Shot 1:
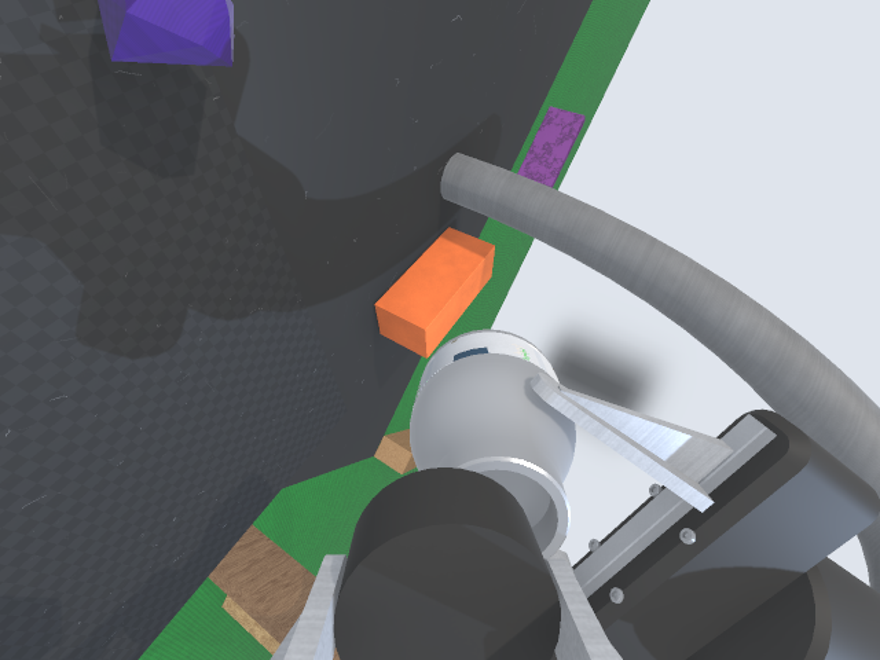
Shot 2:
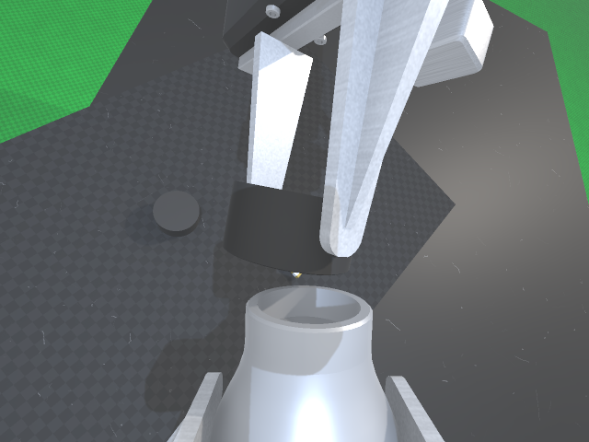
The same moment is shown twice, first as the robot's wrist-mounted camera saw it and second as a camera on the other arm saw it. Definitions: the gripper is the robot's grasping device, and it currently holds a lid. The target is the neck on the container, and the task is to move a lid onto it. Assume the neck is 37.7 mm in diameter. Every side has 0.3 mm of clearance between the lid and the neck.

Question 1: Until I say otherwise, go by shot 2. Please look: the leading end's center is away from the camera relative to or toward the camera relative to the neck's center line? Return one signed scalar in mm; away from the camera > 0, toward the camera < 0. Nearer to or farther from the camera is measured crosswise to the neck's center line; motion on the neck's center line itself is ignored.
11.5
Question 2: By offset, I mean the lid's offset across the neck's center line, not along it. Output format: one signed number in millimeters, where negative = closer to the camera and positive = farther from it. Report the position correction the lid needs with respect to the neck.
-11.5
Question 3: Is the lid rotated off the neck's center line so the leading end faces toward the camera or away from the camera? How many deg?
Away, 1 deg
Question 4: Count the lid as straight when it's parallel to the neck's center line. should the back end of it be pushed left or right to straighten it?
left
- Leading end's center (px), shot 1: (442, 550)
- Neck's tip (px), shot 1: (498, 520)
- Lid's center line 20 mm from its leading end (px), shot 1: (448, 622)
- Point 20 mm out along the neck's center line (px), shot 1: (503, 585)
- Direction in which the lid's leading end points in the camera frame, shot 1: [-0.05, -0.18, 0.98]
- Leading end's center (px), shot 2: (286, 254)
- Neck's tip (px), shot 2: (308, 302)
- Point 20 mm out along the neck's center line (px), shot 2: (310, 237)
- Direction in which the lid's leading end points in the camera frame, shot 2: [-0.19, 0.98, 0.08]
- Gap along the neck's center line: 12.3 mm
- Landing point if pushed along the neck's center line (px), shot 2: (285, 290)
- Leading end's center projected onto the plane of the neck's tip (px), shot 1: (445, 514)
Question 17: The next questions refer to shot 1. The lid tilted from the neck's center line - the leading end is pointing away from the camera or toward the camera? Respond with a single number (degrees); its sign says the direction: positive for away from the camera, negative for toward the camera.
7
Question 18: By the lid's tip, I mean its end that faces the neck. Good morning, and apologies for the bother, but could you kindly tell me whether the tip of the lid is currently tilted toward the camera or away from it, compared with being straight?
Away
